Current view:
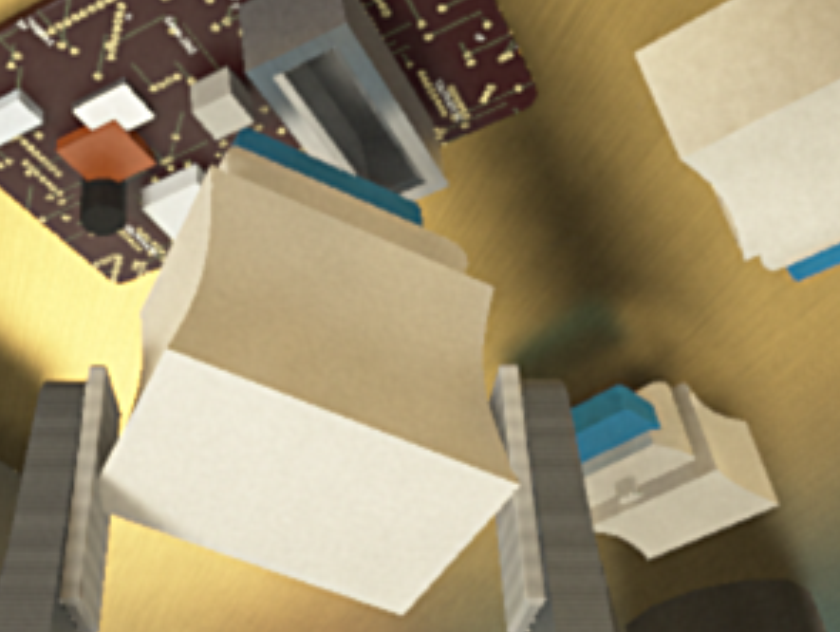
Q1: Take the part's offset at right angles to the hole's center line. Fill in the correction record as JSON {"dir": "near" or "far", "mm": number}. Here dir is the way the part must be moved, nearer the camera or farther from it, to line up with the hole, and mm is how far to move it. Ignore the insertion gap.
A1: {"dir": "near", "mm": 1.0}
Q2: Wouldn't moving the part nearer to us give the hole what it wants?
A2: Yes
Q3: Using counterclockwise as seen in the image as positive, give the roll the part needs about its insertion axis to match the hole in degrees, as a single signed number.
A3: -36
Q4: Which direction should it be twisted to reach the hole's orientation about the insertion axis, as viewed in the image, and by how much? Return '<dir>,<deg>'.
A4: clockwise,36
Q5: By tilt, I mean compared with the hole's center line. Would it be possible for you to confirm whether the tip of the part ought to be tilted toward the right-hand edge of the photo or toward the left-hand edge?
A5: It ought to be tilted toward the left-hand edge.
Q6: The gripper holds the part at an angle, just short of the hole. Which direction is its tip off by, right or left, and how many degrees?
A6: Right, 7 degrees
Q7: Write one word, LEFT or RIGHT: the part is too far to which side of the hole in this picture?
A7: LEFT
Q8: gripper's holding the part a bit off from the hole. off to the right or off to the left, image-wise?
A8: to the left
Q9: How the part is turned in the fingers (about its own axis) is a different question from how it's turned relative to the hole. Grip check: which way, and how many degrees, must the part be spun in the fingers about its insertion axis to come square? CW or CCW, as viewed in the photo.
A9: CCW 25°
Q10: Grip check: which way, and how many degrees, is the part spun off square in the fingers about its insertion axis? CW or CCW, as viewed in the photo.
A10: CW 25°
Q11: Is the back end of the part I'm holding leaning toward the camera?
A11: Yes.
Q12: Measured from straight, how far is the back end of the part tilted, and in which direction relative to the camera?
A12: 16°, toward the camera
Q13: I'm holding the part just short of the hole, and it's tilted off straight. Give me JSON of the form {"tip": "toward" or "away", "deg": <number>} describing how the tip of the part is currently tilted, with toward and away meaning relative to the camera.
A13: {"tip": "away", "deg": 16}
